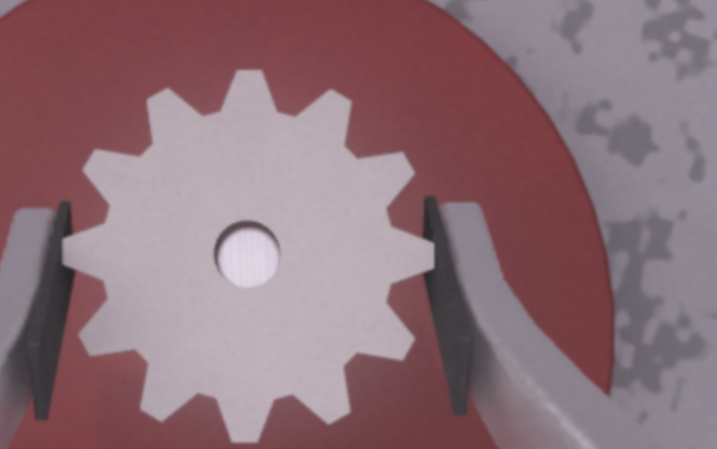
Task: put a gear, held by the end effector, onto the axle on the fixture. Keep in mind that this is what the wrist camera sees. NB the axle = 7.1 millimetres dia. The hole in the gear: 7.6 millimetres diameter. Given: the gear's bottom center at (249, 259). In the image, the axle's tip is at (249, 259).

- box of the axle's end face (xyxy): [220, 230, 277, 288]
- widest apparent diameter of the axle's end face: 57 px
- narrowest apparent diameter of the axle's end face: 57 px
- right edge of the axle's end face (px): (277, 259)
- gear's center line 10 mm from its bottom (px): (247, 254)
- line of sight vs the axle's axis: 0°
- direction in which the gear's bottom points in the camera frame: [0.03, 0.12, 0.99]
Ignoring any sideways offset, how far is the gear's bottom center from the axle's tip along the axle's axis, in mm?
Can't tell exactly when looking along the axis: probably 0 to 8 mm. A look from the side would help.
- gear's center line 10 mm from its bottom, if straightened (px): (249, 259)
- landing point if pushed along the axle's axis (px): (249, 259)
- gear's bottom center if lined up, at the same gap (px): (249, 259)
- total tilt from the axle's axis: 3°
